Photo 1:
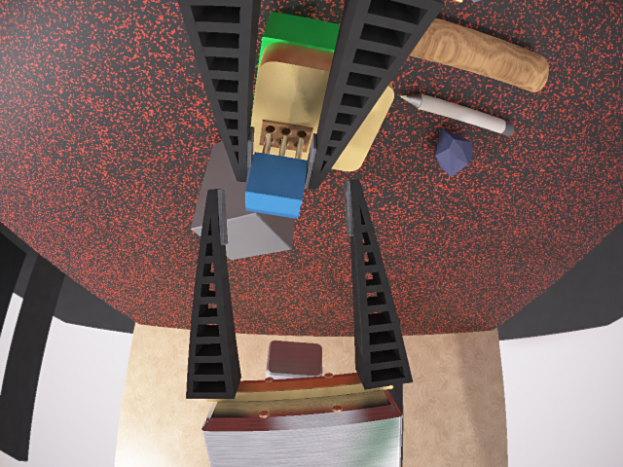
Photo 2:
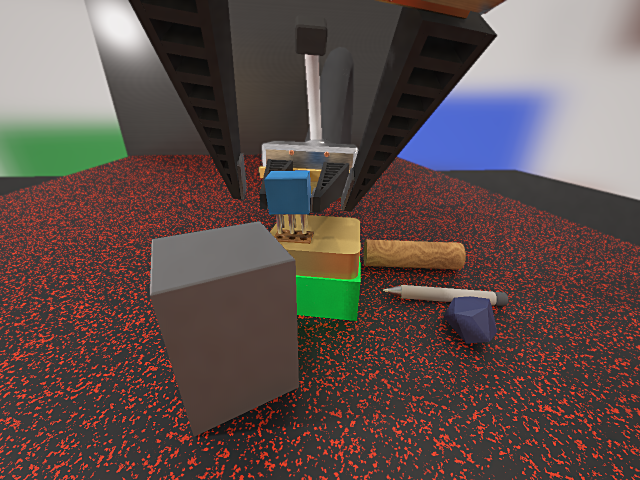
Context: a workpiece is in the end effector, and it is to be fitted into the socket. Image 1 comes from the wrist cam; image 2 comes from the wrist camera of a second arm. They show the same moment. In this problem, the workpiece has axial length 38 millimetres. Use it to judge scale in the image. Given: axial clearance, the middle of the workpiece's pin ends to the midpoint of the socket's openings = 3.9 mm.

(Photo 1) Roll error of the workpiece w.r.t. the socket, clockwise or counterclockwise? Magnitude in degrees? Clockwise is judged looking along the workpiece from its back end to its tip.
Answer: 3° counterclockwise
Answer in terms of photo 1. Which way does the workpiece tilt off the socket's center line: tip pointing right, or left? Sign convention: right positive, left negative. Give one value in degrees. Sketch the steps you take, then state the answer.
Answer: Tip at (284, 142)
30 mm back along its center line: (275, 191)
If it were straight, that would be at (278, 189)
The difference has a component of 3.3 px left
At about 2.18 px/mm, that's 3.3 / 2.18 = 1.5 mm
Its back end leans asin(1.5 / 30) = 3° that way, so its tip points right
Answer: 3
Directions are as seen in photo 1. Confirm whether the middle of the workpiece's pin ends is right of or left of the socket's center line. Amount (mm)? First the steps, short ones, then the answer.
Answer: Tip at (284, 142), socket at (285, 137)
Gap along the axis ≈ 3.9 mm
Pushed straight in, it lands at (285, 137)
Its miss has a component of 0.1 px left
Scale that way ≈ 1.94 px/mm
Offset = 0.1 / 1.94 = 0.1 mm
Answer: 0.1 mm left
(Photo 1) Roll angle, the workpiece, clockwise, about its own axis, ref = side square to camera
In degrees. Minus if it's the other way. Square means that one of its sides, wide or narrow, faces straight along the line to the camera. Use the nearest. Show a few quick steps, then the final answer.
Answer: Across its tip, its midline runs from (266, 140) to (302, 145)
Square to the camera, that would run from (266, 139) to (301, 146)
So it's rolled about 2° counterclockwise
Answer: -2
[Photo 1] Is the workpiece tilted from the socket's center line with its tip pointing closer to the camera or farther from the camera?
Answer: closer
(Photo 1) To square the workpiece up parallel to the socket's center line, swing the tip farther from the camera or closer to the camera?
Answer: farther
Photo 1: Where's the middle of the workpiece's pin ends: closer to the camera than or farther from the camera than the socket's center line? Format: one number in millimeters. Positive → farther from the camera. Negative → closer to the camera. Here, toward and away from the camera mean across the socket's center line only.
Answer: 0.1
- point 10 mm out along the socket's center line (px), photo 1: (283, 151)
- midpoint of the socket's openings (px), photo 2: (293, 235)
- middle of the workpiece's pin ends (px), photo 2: (293, 229)
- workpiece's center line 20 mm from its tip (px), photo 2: (290, 202)
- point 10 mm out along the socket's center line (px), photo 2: (293, 221)
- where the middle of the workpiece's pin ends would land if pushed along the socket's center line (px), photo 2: (293, 235)
